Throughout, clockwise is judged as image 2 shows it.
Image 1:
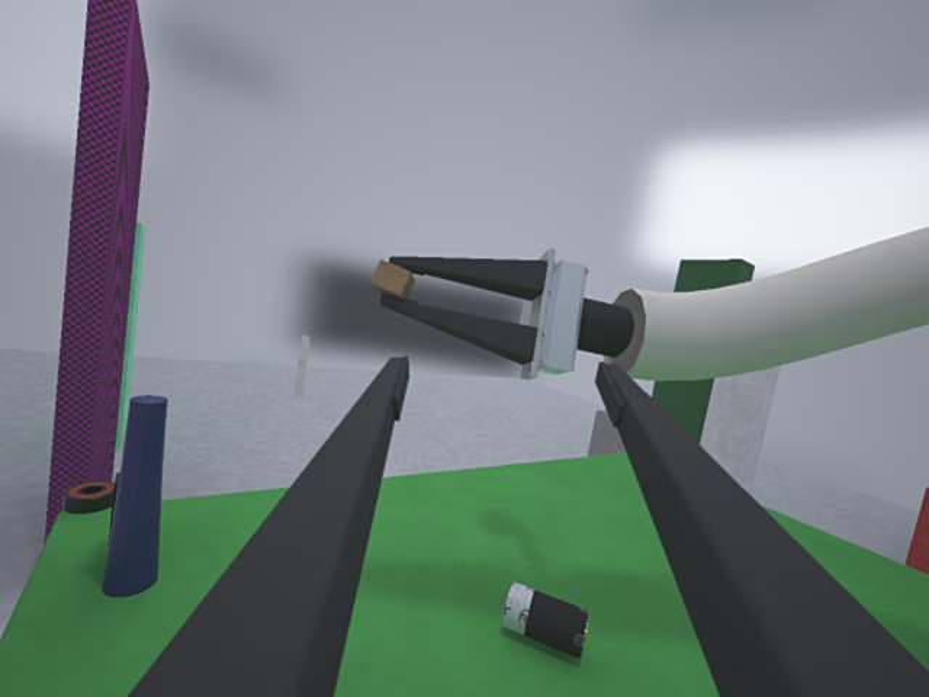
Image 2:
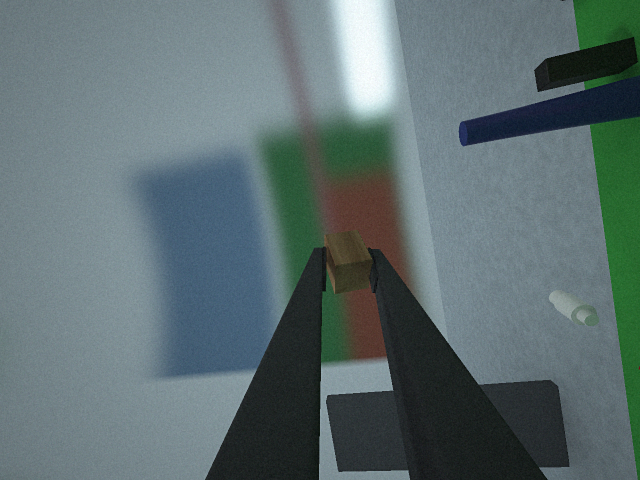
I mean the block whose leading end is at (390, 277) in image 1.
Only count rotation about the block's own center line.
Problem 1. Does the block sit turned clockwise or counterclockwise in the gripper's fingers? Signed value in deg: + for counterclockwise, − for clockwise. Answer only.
14

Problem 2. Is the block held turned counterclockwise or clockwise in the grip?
counterclockwise
